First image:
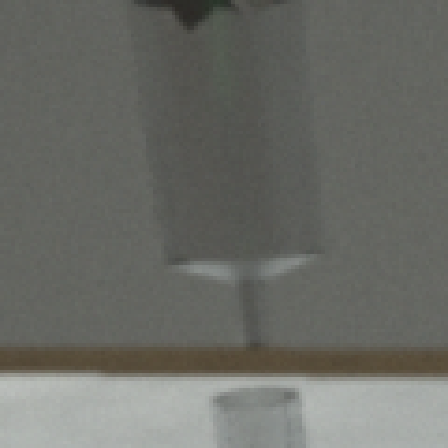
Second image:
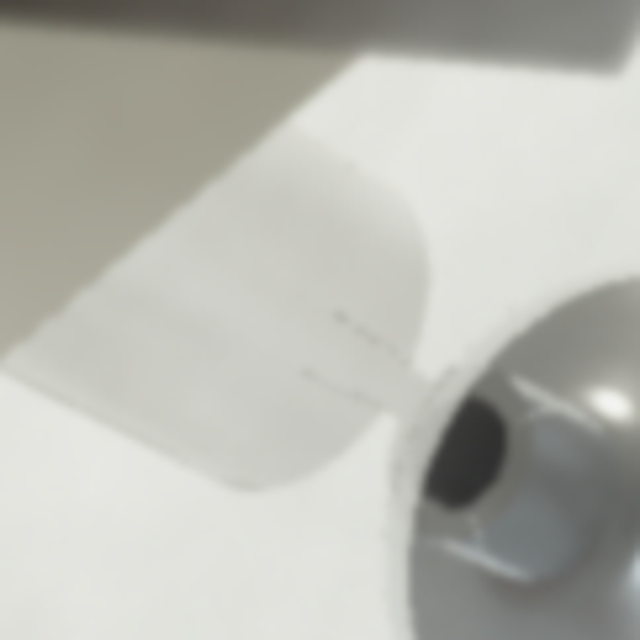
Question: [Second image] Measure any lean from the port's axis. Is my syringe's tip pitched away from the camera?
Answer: No.
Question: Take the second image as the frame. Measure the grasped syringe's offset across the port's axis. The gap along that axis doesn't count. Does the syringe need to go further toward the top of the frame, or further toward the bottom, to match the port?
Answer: Further toward the bottom
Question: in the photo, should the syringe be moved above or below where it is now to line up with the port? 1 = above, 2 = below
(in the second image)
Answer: 2
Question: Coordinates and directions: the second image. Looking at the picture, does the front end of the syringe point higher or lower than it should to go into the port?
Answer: lower
